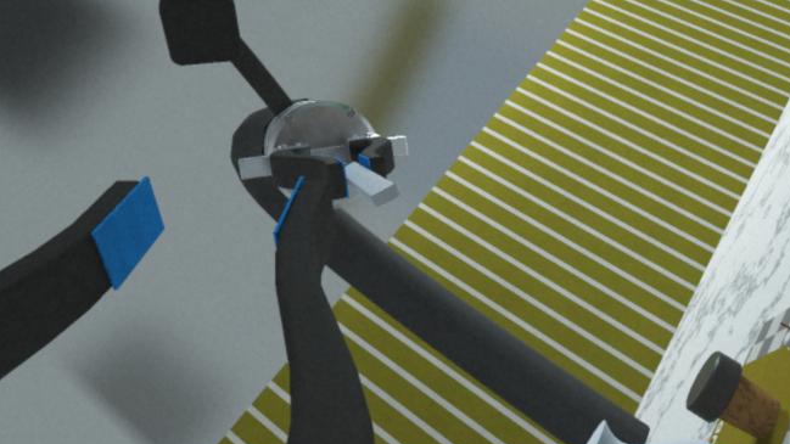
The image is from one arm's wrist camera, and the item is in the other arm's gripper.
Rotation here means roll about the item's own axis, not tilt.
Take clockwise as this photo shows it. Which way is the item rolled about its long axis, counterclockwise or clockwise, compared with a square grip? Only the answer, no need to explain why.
counterclockwise
